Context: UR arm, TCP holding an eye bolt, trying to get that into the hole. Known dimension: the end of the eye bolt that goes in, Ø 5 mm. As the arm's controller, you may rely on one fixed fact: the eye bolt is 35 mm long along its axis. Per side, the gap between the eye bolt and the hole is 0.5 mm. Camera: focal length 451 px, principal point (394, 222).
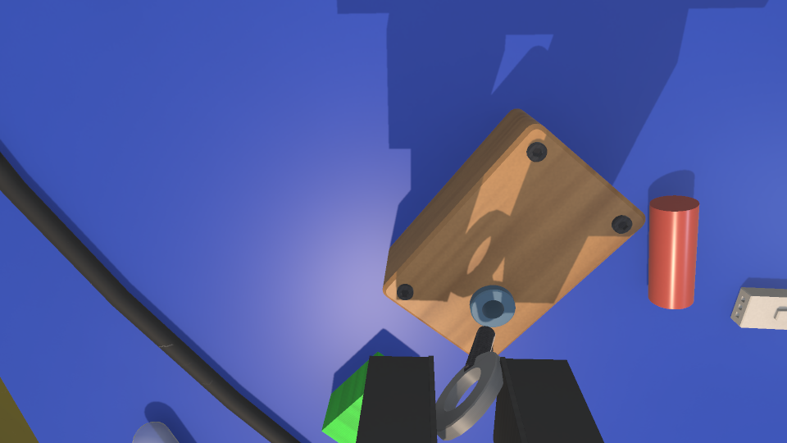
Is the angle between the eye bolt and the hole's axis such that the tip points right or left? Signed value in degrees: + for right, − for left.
17

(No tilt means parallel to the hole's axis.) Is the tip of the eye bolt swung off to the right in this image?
Yes.

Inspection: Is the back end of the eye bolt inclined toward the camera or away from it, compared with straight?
The back end is inclined 5° toward the camera.

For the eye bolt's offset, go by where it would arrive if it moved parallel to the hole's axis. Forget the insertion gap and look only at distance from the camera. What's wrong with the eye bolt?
Too far from the camera.

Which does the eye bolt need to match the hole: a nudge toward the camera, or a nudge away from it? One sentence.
It needs a nudge toward the camera.

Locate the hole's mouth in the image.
(493, 309)

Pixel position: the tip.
(486, 333)

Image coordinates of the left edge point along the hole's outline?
(482, 311)

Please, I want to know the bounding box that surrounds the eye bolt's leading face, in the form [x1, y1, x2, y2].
[477, 325, 495, 340]

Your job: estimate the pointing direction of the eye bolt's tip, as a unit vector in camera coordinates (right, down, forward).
[0.36, -0.35, 0.87]

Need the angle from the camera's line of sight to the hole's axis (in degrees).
34

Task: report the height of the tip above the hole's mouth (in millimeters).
4.5

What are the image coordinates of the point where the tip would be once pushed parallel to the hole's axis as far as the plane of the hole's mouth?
(484, 323)

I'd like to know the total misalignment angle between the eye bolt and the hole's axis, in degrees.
17
